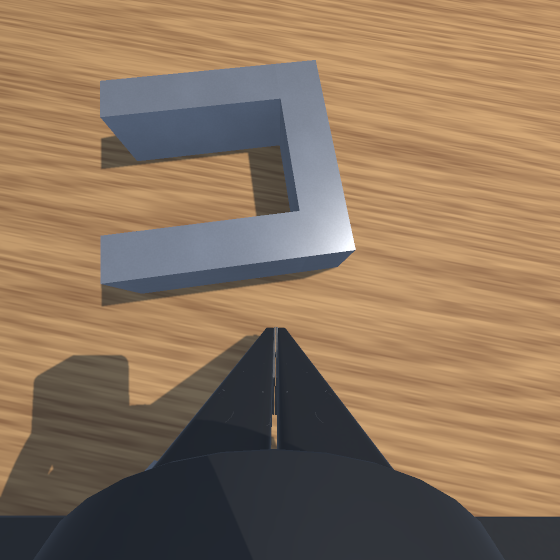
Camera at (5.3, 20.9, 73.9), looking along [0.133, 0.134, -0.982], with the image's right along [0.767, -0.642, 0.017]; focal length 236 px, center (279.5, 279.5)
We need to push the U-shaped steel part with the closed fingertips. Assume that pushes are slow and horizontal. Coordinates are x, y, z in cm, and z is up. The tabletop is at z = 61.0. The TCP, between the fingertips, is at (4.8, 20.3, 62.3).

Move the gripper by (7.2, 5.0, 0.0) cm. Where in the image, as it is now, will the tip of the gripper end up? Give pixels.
(318, 182)

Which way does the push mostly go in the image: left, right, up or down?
up

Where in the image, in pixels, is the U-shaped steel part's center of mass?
(244, 177)

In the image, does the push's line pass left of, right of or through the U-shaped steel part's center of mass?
Right of it

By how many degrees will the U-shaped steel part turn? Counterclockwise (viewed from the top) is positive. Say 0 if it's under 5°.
27
